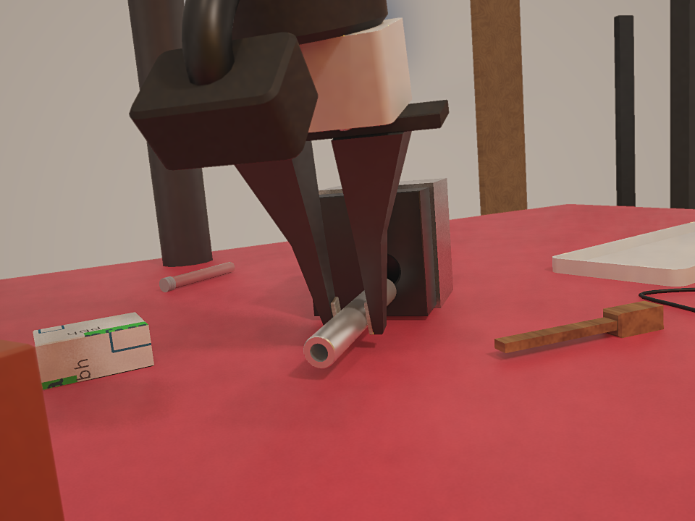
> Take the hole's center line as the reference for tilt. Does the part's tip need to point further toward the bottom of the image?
Yes

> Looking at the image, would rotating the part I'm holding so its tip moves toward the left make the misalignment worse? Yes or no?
No

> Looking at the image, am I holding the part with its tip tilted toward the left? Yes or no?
No

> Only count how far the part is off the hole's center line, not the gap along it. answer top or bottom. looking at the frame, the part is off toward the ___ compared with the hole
bottom

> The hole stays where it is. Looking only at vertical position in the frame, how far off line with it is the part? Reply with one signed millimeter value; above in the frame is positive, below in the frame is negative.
-11 mm

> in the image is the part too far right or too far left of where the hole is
too far right

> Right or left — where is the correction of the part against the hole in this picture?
Left
